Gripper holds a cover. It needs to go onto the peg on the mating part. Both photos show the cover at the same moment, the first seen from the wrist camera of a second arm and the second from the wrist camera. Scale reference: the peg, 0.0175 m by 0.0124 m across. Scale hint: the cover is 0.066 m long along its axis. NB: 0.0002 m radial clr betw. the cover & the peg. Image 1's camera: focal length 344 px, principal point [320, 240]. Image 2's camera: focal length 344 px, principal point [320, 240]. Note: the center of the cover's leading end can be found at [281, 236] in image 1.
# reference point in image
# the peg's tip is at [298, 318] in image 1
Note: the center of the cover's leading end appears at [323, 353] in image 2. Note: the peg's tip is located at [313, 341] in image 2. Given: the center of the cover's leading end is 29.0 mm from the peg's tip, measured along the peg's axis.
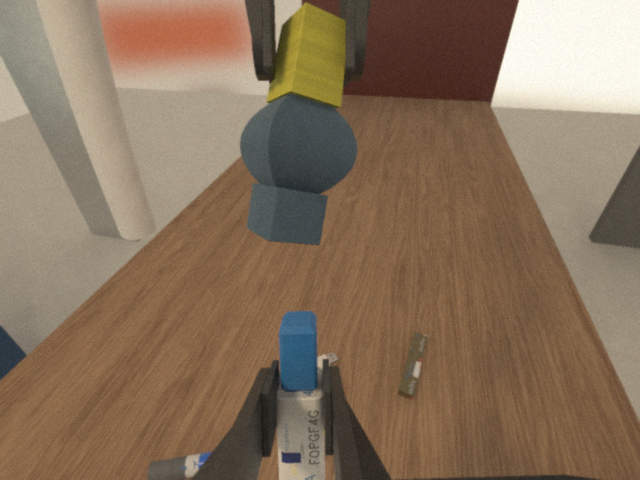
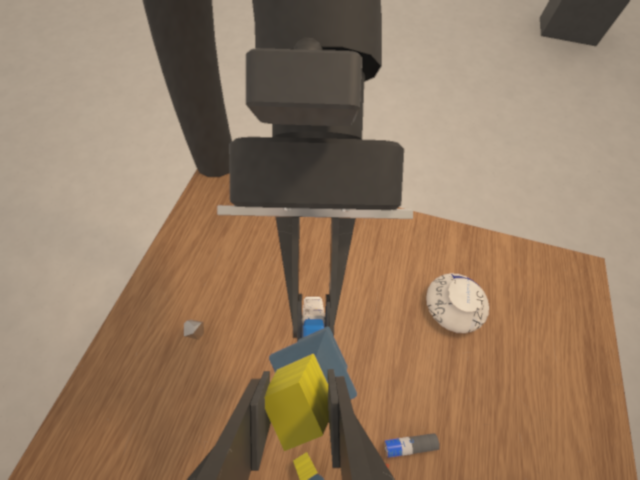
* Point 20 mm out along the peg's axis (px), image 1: [296, 261]
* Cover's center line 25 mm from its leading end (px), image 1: [293, 160]
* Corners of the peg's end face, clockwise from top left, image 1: [287, 311], [311, 310], [311, 325], [283, 326]
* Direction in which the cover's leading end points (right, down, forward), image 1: [-0.17, 0.98, 0.14]
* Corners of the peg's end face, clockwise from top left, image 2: [306, 329], [321, 329], [320, 353], [305, 352]
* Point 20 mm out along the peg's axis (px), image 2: [313, 350]
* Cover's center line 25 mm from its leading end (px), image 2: [314, 371]
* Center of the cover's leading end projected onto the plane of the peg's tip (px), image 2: [321, 338]
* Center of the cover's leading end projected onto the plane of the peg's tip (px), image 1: [284, 320]
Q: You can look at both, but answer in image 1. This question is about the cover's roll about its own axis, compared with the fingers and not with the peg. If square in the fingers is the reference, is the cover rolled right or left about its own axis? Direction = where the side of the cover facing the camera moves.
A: Right
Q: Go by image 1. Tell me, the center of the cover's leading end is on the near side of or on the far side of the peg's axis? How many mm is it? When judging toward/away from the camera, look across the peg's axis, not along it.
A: 1 mm to the near side
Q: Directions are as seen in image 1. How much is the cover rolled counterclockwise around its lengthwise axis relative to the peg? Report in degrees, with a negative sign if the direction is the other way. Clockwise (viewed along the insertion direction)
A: 27
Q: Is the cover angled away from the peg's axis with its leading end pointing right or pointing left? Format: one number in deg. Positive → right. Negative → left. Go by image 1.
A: -11
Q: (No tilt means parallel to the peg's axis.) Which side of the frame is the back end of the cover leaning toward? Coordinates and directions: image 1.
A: Right
